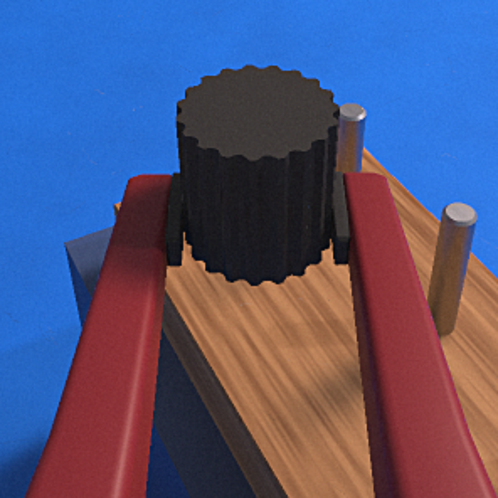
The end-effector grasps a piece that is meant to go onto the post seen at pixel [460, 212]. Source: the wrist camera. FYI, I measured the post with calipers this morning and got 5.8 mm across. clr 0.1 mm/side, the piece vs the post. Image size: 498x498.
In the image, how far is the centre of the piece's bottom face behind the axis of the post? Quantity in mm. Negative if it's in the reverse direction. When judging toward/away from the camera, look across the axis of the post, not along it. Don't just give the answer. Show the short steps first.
Lower end at [258, 231], post at [460, 212]
Gap along the axis ≈ 2.5 mm
Pushed straight on, it lands at [258, 242]
Its miss has a component of 51.8 px toward the viewer
Scale that way ≈ 4.2 px/mm
Offset = 51.8 / 4.2 = 12.3 mm
Final answer: -12.3
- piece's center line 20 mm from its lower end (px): [257, 130]
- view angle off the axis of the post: 49°
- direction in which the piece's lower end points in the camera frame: [0.01, 0.79, 0.61]
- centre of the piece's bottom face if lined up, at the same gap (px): [462, 200]
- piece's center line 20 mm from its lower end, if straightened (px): [257, 130]
